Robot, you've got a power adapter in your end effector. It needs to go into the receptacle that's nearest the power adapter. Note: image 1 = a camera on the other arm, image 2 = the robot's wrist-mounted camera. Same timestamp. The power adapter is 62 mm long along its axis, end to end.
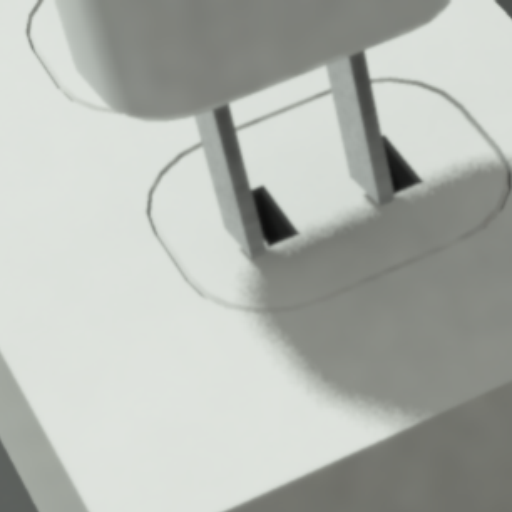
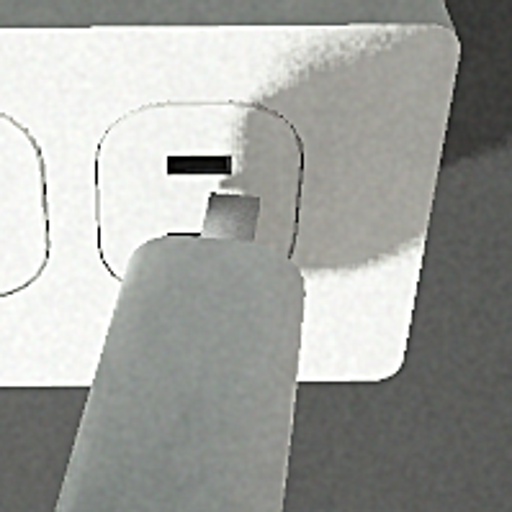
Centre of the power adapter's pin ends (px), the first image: (310, 217)
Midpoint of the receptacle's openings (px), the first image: (328, 189)
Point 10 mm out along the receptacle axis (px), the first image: (314, 104)
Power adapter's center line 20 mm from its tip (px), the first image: (262, 14)
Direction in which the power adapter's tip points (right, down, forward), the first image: [0.17, 0.75, 0.64]
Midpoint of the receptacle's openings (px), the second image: (198, 204)
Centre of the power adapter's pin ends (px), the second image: (233, 236)
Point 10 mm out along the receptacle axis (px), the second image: (202, 256)
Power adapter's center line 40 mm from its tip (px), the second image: (185, 478)
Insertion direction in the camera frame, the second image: [-0.03, -0.65, 0.76]
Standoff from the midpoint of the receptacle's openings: 1.9 mm
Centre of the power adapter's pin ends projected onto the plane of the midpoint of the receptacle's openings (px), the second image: (232, 226)
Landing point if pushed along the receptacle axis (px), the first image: (312, 233)
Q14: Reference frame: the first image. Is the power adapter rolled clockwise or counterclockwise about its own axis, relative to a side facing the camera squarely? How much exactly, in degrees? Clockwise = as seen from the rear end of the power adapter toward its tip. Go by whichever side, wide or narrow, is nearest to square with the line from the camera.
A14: Counterclockwise, 17°
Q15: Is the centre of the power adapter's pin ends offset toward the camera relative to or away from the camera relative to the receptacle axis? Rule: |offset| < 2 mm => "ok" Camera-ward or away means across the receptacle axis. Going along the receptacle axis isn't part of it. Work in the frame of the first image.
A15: Toward
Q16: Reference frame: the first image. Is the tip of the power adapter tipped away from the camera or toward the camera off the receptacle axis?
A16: Toward
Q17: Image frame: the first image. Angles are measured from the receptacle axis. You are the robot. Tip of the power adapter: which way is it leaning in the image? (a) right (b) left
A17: a
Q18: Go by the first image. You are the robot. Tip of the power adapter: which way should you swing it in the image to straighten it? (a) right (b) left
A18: b
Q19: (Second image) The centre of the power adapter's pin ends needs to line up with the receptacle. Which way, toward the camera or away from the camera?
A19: Toward
